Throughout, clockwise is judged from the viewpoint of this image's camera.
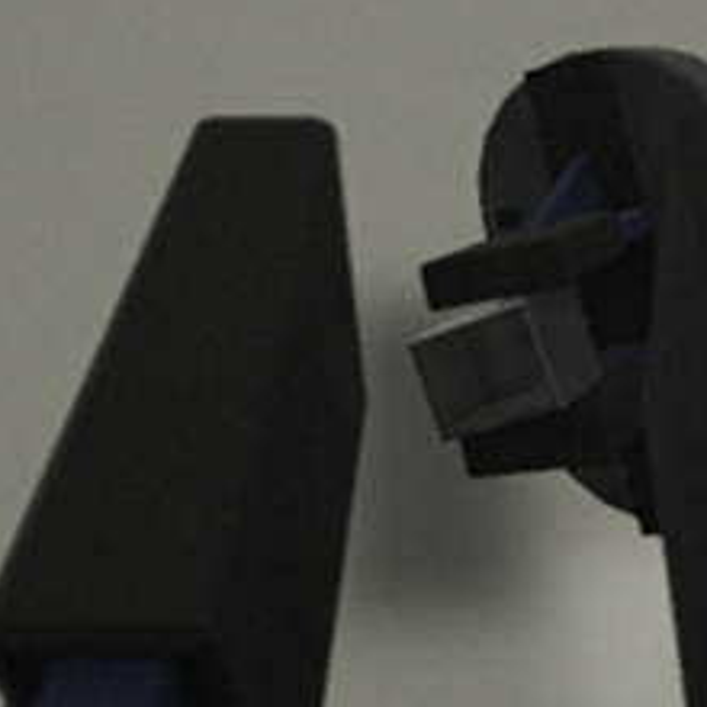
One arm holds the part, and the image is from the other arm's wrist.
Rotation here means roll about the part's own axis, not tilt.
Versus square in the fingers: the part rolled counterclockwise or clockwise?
Counterclockwise
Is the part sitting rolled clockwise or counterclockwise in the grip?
Counterclockwise
